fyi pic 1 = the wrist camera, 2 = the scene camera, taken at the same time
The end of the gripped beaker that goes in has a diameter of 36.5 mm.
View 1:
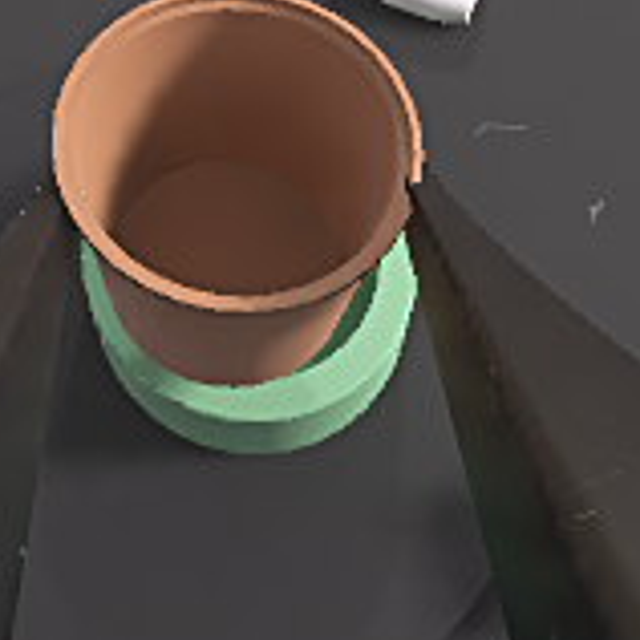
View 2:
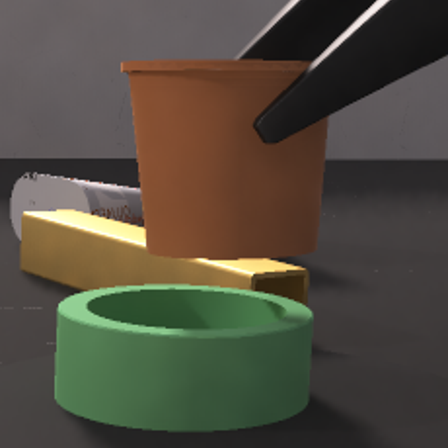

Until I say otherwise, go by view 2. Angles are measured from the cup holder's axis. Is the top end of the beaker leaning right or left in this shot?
Left.

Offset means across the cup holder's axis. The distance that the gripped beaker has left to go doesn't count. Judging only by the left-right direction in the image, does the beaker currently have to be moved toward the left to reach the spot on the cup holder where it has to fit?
Yes

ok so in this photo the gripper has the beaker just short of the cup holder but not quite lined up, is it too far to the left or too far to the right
too far to the right

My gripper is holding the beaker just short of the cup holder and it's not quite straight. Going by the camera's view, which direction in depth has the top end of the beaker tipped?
Away from the camera

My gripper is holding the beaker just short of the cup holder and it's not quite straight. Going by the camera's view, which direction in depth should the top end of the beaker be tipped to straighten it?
Toward the camera
